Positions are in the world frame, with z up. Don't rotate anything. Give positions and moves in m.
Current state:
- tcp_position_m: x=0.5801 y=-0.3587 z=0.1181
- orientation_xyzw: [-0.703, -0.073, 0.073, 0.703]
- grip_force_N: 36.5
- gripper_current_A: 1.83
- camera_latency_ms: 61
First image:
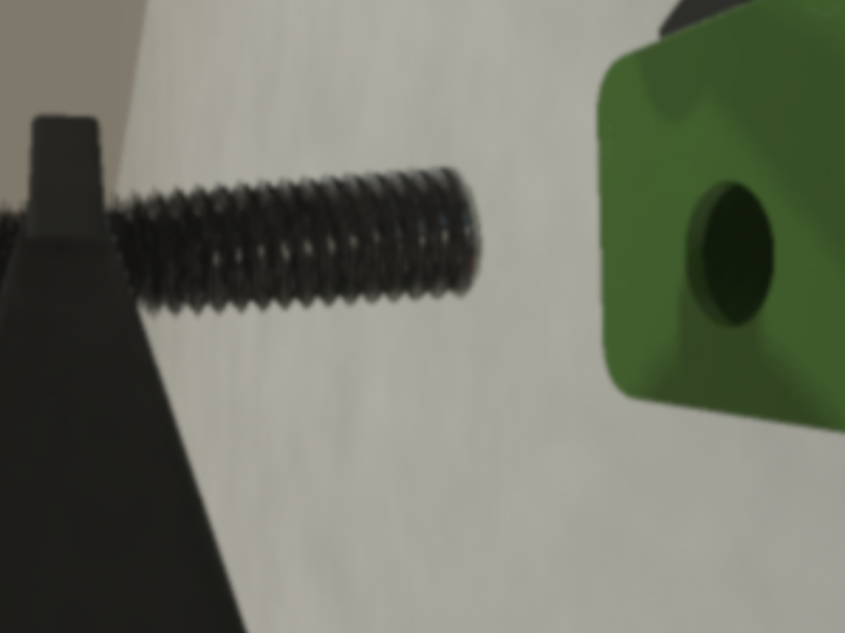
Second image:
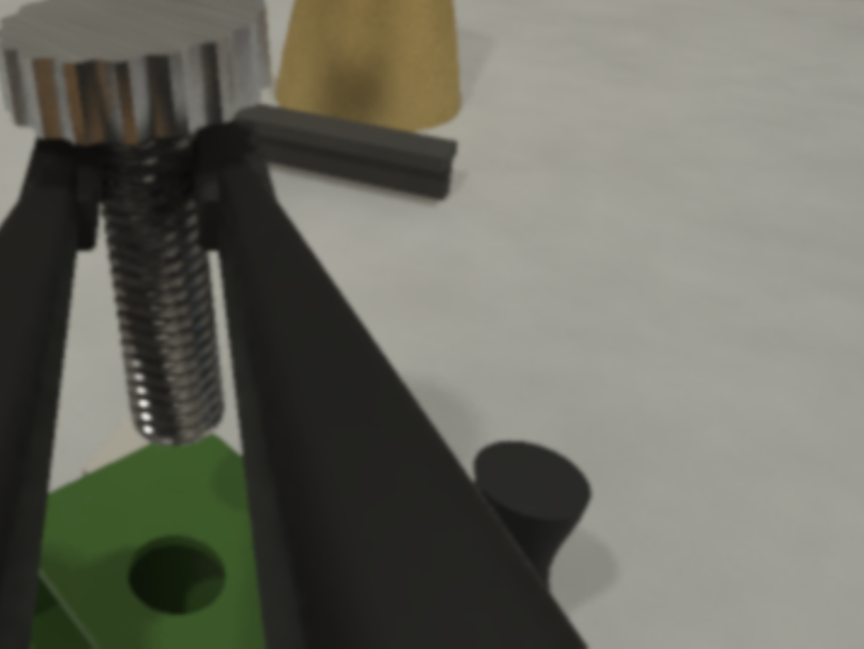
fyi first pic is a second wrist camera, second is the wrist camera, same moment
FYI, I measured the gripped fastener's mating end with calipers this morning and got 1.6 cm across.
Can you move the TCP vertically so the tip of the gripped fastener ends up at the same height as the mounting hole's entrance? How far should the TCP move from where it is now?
x=0.0000 y=0.0000 z=-0.0304
